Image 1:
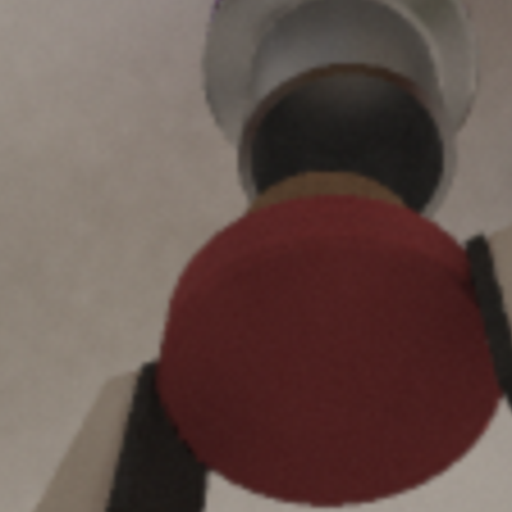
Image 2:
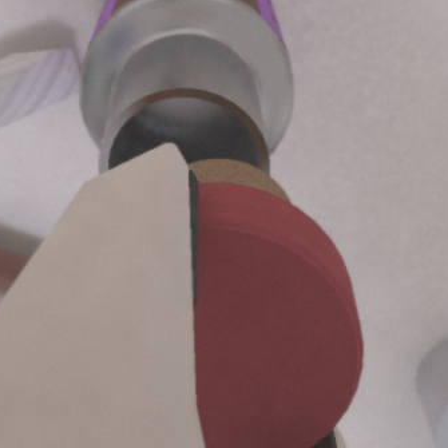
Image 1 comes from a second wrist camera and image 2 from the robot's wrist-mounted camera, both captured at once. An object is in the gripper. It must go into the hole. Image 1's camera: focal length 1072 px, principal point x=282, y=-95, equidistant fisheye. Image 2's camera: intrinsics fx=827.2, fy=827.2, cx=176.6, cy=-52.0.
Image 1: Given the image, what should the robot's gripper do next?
Tilt the object's rear end 3° further from the camera, pivoting on its leading end. Shift the object 3.5 mm to the right and 6.4 mm nearer to the camera. Then guide it straight in.

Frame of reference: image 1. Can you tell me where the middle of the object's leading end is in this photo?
x=326, y=255

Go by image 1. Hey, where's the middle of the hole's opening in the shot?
x=347, y=163

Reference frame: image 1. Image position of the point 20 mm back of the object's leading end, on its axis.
x=330, y=332

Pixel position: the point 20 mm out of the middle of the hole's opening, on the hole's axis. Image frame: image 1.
x=351, y=230

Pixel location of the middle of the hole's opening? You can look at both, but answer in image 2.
x=184, y=168

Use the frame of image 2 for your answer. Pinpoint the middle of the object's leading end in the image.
x=220, y=229

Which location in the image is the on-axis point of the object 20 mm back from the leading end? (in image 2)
x=217, y=301

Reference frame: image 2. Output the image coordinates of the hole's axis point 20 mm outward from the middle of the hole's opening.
x=182, y=225

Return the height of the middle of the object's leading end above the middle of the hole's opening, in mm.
16.2 mm

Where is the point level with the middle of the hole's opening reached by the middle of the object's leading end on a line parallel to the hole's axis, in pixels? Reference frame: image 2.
x=218, y=183

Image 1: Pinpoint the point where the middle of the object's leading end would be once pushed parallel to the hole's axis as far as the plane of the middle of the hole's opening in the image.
x=325, y=200
